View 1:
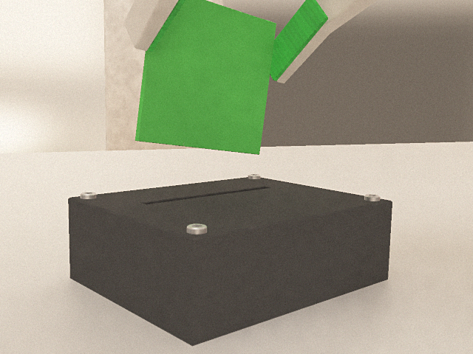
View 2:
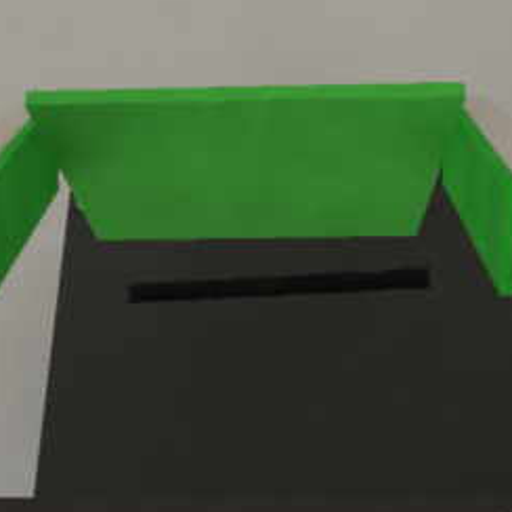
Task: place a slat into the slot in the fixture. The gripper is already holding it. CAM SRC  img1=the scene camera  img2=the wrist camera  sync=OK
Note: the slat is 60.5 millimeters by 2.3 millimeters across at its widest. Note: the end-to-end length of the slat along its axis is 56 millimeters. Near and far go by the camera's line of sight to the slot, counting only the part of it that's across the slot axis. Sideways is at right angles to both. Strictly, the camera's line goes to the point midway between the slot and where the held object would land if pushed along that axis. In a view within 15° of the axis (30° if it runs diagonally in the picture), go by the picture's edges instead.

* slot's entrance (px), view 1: x=211, y=194
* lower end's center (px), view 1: x=202, y=148
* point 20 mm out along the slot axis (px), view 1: x=212, y=143
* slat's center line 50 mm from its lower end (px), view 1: x=218, y=20
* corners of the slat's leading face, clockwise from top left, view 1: x=135, y=140, x=255, y=154, x=258, y=154, x=139, y=141
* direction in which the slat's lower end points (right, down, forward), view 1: [-0.13, 0.99, 0.06]
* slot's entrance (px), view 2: x=274, y=285
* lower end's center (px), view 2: x=255, y=232
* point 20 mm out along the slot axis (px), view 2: x=258, y=254
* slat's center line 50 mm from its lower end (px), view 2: x=244, y=112
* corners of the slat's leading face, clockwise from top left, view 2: x=101, y=228, x=412, y=224, x=414, y=235, x=100, y=240
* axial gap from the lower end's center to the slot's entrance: 17.7 mm
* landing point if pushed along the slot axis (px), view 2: x=270, y=261
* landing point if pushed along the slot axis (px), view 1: x=202, y=192
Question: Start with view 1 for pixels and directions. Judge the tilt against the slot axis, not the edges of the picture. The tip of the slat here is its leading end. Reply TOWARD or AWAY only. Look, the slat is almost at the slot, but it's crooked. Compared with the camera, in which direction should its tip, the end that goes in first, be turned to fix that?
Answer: AWAY
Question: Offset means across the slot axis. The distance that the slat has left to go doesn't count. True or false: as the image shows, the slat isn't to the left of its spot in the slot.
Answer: False
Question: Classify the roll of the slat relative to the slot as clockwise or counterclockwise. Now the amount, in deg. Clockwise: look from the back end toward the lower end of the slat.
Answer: 0°
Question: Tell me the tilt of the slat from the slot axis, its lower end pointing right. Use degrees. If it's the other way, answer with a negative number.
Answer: -6
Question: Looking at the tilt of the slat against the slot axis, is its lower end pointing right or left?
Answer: left
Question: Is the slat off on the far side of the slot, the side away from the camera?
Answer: Yes
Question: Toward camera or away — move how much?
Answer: 3.5 mm toward the camera.
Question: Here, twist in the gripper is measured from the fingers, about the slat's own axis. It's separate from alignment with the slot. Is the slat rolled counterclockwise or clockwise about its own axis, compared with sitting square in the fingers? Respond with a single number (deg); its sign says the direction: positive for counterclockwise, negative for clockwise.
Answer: 0
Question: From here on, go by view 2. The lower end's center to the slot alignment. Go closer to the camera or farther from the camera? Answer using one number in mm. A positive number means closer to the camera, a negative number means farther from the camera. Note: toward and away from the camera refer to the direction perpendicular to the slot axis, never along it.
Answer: 4.9
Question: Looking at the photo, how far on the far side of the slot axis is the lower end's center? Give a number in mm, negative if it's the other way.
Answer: 4.9
